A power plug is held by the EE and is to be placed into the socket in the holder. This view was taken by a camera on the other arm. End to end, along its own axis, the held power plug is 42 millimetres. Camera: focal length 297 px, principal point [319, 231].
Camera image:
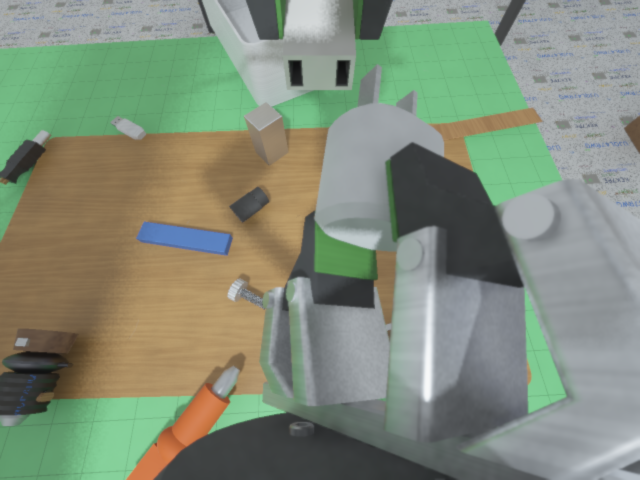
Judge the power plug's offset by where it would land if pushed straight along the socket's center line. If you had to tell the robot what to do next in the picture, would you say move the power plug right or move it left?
I'd say move it left.
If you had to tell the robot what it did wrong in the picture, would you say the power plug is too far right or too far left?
I'd say it's too far right.
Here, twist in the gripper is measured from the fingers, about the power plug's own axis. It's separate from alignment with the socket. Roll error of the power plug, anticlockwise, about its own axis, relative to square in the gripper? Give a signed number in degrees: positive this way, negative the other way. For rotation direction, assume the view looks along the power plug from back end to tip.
0
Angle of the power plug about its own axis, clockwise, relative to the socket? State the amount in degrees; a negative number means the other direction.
+32
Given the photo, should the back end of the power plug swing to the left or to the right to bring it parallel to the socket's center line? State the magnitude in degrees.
right, 9 degrees
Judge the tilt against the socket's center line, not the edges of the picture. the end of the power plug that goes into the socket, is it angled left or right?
right
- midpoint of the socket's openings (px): [319, 73]
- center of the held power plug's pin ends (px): [389, 85]
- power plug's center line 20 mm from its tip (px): [383, 151]
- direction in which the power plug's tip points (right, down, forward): [0.14, -0.95, 0.29]
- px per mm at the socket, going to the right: 3.7
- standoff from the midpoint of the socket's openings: 5.2 mm
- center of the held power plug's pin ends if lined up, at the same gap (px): [319, 88]
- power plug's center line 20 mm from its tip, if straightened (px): [396, 148]
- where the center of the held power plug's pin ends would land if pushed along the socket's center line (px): [387, 70]
